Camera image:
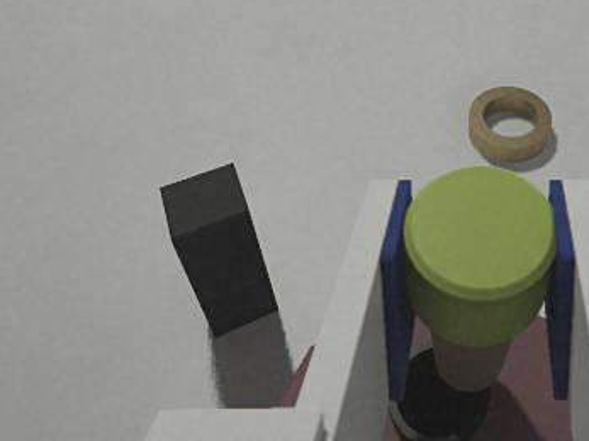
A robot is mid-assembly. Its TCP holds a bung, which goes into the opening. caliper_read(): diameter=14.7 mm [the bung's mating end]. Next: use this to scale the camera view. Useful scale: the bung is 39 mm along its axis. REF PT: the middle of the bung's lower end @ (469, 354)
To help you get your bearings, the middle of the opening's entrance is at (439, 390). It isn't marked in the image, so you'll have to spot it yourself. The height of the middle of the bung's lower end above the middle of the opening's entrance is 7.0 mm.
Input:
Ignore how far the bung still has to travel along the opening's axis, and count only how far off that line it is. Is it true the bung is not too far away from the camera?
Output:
No
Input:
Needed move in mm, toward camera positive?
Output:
3.2 mm
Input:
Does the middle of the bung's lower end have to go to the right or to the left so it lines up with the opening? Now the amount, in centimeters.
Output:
Left, 0.48 cm
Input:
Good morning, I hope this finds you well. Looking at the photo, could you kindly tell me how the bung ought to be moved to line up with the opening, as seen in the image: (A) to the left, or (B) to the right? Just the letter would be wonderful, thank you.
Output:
A
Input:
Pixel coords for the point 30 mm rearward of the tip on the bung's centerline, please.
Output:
(478, 260)
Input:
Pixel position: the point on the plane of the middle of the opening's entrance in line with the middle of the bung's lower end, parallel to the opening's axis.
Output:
(467, 372)
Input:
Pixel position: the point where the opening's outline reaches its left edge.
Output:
(396, 388)
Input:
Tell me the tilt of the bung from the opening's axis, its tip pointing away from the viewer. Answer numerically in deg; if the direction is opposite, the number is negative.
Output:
0
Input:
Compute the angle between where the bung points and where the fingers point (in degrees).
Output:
69°
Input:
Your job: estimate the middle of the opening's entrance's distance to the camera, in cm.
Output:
13.0 cm
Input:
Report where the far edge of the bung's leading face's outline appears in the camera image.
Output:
(471, 320)
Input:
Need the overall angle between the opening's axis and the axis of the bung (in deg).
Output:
0°
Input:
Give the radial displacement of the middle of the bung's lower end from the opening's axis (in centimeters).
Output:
0.58 cm
